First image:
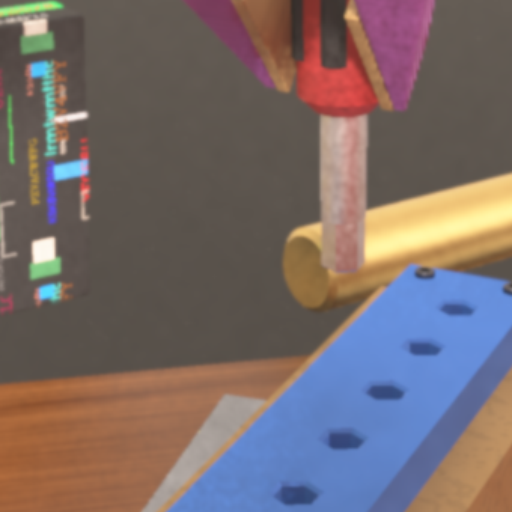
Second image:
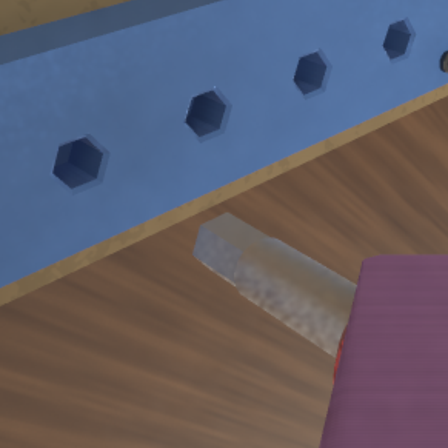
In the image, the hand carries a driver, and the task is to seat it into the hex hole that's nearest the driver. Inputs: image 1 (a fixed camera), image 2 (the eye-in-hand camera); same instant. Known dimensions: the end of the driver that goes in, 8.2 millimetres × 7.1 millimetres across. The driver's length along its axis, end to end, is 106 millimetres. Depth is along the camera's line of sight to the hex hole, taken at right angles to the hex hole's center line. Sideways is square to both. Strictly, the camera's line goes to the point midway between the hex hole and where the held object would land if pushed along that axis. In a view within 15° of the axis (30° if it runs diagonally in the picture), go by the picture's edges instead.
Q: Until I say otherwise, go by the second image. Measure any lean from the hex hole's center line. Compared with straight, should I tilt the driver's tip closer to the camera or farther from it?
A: Closer to the camera.

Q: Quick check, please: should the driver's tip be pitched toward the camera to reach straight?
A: Yes

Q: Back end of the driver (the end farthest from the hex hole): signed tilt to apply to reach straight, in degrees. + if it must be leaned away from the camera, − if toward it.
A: 3°

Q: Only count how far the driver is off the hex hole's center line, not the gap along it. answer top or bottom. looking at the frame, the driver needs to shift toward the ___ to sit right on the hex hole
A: bottom

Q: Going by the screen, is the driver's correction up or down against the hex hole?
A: The correction is down on the screen.

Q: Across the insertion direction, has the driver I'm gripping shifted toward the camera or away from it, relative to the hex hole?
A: It has shifted toward the camera.

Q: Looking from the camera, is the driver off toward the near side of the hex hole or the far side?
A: Near side

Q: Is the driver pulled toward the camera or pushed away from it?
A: pulled
